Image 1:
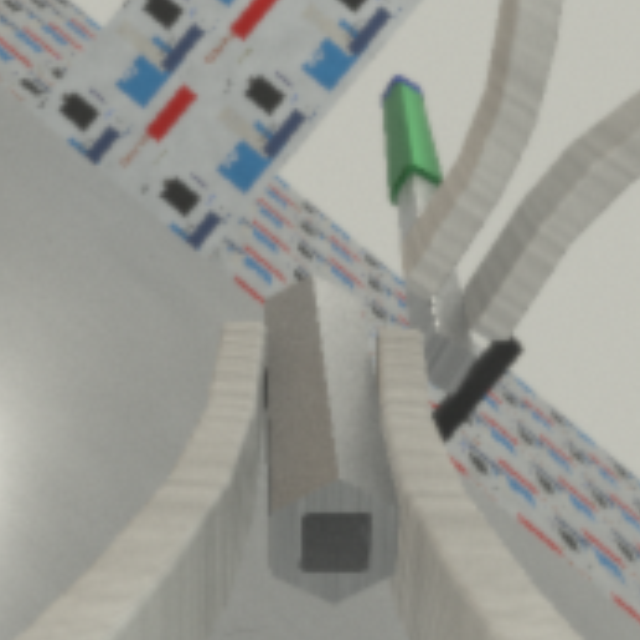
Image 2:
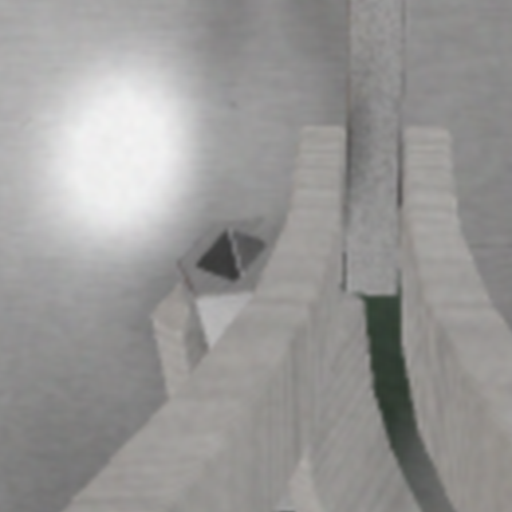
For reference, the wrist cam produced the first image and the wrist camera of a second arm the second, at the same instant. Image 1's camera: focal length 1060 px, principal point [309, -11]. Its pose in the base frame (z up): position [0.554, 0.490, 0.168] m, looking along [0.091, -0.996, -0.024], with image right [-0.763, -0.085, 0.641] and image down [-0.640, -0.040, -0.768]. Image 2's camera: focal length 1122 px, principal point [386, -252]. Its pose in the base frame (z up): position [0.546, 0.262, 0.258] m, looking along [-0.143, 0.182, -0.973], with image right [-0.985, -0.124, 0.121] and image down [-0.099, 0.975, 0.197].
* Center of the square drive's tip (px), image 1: [444, 364]
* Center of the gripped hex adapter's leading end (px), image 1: [310, 322]
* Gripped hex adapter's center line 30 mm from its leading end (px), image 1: [329, 486]
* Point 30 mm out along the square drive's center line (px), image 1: [465, 498]
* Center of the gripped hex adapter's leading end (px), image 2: [231, 254]
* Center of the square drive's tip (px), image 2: [373, 274]
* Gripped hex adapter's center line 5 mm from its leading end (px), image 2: [239, 284]
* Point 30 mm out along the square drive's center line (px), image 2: [369, 467]
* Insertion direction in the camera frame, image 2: [0.02, -0.96, -0.29]
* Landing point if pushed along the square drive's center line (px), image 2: [231, 245]
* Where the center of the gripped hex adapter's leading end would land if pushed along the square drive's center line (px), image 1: [311, 318]

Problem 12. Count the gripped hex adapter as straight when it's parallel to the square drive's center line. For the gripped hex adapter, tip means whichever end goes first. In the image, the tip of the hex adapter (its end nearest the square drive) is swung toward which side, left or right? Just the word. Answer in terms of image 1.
left

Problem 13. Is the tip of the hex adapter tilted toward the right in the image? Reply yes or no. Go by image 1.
no

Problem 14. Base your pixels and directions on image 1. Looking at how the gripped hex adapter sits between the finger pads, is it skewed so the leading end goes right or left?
Left

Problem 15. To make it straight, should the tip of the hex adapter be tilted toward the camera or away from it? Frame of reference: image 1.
The tip should be tilted 9° away from the camera.

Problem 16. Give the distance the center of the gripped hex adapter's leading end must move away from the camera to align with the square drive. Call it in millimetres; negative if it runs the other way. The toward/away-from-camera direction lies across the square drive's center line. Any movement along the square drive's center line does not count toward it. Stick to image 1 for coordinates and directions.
+6.3

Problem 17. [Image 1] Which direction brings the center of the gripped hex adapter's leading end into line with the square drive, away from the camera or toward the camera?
Away

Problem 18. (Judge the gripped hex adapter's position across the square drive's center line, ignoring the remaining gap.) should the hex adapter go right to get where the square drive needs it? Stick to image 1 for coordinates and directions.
yes

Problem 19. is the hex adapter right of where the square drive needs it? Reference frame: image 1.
no

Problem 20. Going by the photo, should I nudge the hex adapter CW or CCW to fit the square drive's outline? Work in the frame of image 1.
Nudge it 28° CW.
